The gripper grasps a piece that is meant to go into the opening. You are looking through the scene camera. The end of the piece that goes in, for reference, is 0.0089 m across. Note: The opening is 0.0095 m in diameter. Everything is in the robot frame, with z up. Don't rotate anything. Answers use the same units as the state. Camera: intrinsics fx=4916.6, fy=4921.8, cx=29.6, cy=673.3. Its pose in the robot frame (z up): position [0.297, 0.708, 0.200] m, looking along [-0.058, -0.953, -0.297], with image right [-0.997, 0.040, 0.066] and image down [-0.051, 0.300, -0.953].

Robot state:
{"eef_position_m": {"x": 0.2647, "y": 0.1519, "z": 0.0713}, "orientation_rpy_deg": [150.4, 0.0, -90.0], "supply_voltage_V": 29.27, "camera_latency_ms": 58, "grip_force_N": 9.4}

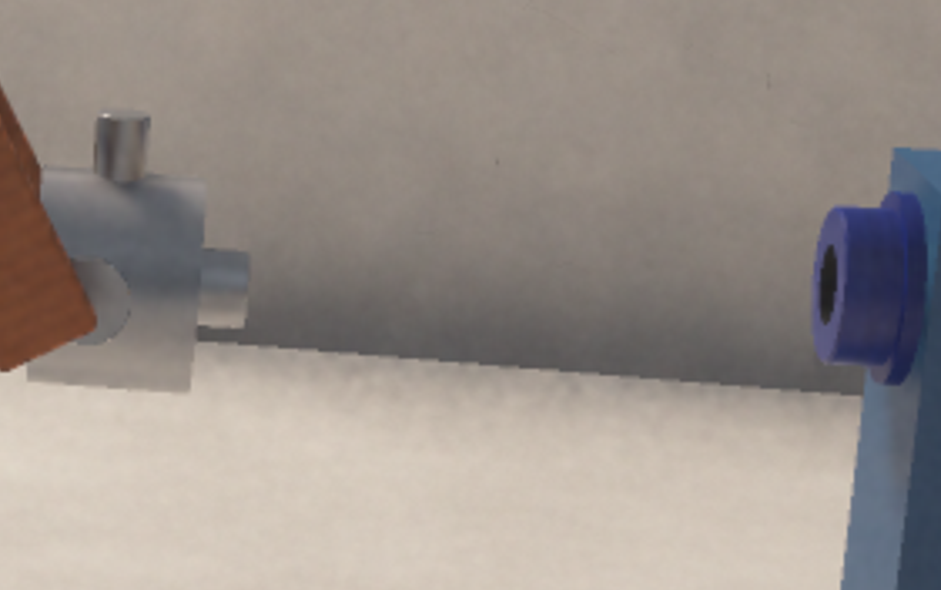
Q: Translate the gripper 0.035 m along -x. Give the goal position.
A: {"x": 0.2297, "y": 0.1519, "z": 0.0713}
